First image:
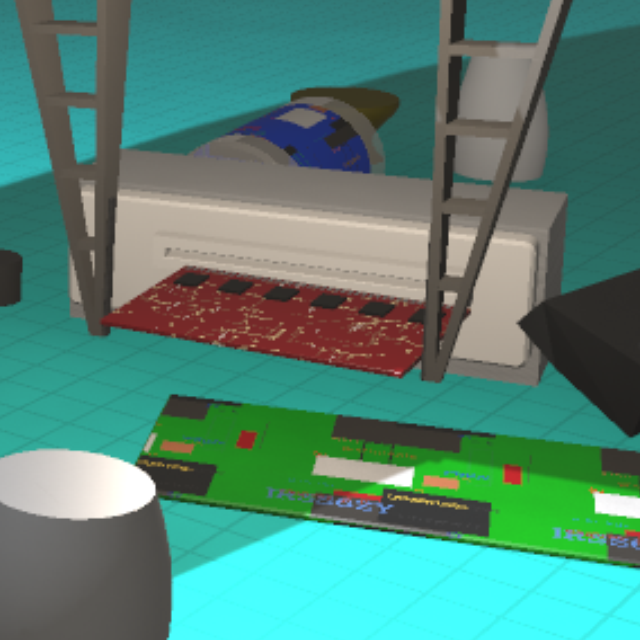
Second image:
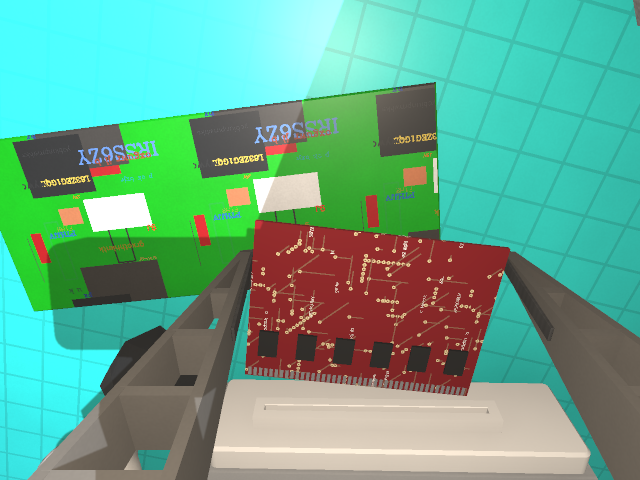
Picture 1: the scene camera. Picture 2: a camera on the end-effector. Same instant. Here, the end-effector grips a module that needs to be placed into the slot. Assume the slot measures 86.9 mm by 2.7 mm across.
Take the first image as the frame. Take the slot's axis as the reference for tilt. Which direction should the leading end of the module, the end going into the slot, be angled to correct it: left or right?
left
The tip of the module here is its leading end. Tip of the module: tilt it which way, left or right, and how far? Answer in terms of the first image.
7° to the left
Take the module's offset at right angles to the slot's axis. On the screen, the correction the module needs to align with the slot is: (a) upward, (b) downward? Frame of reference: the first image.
(a) upward
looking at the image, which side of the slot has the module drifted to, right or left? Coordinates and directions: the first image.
right
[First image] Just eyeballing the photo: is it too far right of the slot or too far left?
It's too far right.
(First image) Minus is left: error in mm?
7.8 mm
